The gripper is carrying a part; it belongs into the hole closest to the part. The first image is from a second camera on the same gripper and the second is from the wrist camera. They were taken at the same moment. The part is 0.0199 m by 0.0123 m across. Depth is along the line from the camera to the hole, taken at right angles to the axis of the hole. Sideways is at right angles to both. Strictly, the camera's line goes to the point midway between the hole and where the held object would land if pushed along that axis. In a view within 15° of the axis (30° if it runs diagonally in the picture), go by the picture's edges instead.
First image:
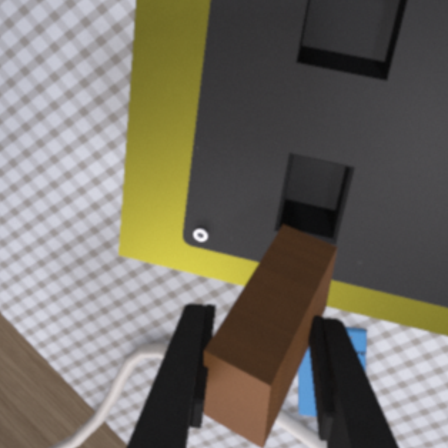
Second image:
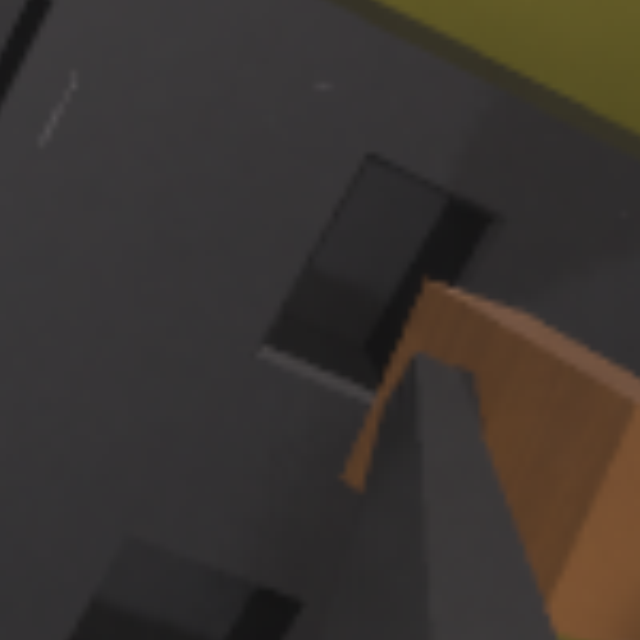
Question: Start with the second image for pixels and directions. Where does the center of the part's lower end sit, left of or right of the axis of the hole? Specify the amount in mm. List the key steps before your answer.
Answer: Tip at (434, 394), hole at (381, 286)
Gap along the axis ≈ 26.5 mm
Pushed straight in, it lands at (378, 285)
Its miss has a component of 1.5 px left
Scale that way ≈ 9.58 px/mm
Offset = 1.5 / 9.58 = 0.2 mm
Answer: left, 0.2 mm

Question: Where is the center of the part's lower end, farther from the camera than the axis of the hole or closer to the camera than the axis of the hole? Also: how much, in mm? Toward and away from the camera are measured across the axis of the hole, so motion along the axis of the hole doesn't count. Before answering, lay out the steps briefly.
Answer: The second image: tip at (434, 394), hole at (381, 286)
The first image: tip at (305, 267), hole at (313, 199)
Let g be the gap along the axis, d the offset away from the second image's camera, and s the offset to the right in the second image
s ≈ -0.2 mm
In the second image it looks 11.2 mm out along the axis: 0.43 g + 0.9 d = 11.2
In the first image it looks 14.5 mm out along the axis: 0.55 g - 0.53 d + 0.65 s = 14.5
Solving: g = 26.4 mm, d = -0.2 mm
Answer: closer, 0.2 mm

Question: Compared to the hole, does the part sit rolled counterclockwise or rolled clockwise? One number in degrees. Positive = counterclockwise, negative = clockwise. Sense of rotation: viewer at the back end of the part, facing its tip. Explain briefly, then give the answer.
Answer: Across its tip, its midline runs from (393, 491) to (477, 296)
Matched to the hole, that would run from (390, 490) to (479, 297)
So it's rolled about 2° counterclockwise
Answer: 2

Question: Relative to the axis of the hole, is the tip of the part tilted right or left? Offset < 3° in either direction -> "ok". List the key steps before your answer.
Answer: Tip at (434, 394)
30 mm back along its center line: (627, 523)
If it were straight, that would be at (517, 555)
The difference has a component of 113.8 px right
At about 12.34 px/mm, that's 113.8 / 12.34 = 9.2 mm
Its back end leans asin(9.2 / 30) = 18° that way, so its tip points left
Answer: left

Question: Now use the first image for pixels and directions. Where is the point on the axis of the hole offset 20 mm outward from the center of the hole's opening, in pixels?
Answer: (306, 248)

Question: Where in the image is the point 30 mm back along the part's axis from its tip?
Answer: (239, 391)

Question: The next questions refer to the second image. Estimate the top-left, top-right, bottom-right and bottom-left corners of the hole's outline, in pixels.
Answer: (371, 163), (495, 223), (389, 402), (266, 349)

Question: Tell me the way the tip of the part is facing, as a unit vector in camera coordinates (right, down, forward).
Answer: [-0.51, -0.34, 0.79]

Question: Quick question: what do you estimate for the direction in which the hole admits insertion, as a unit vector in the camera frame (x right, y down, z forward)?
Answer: [-0.21, -0.42, 0.88]

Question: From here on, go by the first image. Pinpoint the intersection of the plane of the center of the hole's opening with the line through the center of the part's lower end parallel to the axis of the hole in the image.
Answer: (314, 200)

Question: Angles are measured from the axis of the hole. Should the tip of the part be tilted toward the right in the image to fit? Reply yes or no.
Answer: no

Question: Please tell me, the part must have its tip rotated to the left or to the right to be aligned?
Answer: To the left.
